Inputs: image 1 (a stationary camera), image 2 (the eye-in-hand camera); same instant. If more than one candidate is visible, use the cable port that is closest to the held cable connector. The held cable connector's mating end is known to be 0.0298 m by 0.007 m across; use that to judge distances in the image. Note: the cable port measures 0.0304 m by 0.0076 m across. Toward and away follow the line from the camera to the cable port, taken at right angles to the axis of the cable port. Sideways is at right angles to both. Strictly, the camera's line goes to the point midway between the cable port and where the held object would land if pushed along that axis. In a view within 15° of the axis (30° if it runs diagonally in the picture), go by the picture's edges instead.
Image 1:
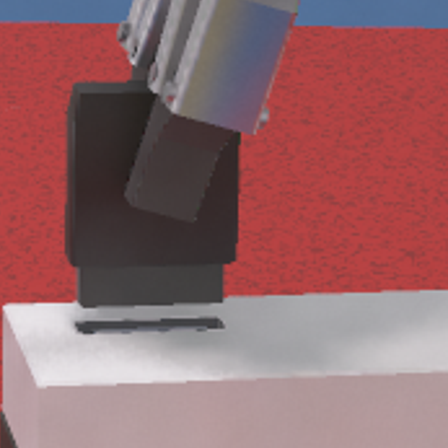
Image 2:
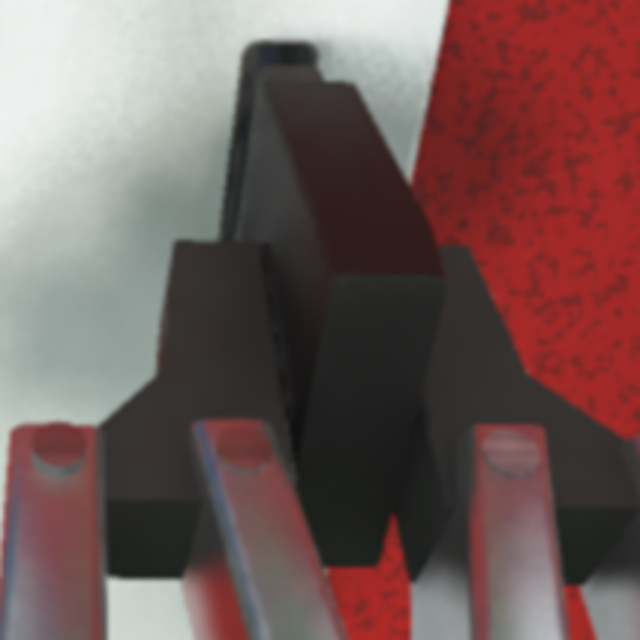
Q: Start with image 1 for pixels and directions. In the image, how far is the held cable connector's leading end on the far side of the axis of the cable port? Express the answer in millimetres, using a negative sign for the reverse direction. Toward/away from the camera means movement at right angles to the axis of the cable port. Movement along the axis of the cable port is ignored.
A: +0.1
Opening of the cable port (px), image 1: (149, 325)
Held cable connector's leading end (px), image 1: (149, 300)
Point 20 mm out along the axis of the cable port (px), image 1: (151, 231)
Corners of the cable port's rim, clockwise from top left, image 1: (73, 322), (219, 317), (226, 329), (79, 334)
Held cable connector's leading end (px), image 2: (273, 188)
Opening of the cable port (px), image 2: (264, 167)
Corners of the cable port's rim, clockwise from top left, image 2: (247, 44), (316, 45), (279, 278), (217, 277)
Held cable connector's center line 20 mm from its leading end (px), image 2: (304, 279)
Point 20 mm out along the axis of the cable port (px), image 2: (294, 253)
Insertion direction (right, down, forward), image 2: [0.00, -0.55, 0.83]
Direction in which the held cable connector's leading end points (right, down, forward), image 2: [0.00, -0.55, 0.83]
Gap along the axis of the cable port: 5.3 mm
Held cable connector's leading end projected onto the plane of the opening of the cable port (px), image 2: (265, 167)
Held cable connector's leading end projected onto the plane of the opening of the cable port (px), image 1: (149, 325)
